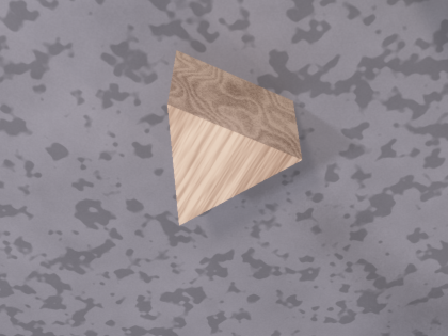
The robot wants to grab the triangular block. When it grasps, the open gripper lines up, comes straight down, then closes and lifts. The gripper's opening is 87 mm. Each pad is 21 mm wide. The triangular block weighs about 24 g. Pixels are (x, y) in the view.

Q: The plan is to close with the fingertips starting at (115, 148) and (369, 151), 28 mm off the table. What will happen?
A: It's held firmly, and lifts cleanly.
